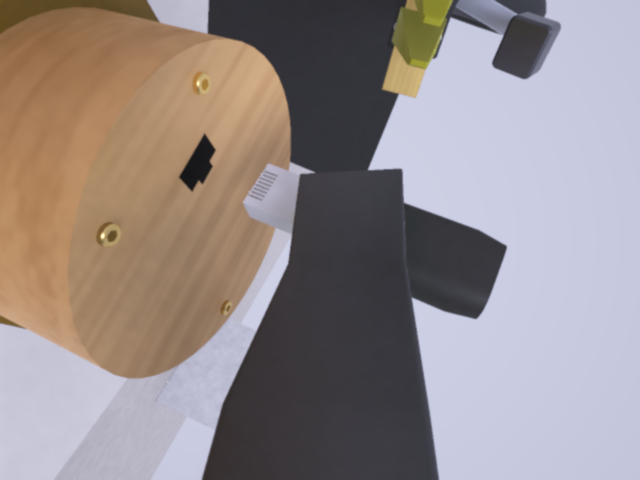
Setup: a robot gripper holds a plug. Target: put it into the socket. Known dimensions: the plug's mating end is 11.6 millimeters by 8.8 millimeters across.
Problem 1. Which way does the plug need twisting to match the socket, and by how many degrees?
Counterclockwise, 6°
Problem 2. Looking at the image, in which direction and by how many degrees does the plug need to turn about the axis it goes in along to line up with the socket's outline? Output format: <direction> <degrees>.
counterclockwise 6
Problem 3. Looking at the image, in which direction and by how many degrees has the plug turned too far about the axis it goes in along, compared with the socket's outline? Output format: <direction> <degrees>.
clockwise 6
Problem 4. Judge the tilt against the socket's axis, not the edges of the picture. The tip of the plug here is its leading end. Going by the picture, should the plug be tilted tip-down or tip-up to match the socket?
tip-down
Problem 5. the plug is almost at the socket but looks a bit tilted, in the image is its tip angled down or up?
its tip is angled up.
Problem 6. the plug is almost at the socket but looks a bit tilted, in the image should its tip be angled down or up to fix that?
its tip should be angled down.
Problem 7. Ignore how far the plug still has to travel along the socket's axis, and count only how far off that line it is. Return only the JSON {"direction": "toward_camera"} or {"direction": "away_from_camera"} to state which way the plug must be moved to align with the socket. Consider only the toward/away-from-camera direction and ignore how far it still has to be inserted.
{"direction": "toward_camera"}
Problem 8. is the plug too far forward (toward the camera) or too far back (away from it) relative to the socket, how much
too far back, 5.7 mm
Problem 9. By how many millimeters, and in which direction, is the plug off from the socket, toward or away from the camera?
5.7 mm away from the camera
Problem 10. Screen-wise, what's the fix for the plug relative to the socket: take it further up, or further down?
Take it further up on the screen.
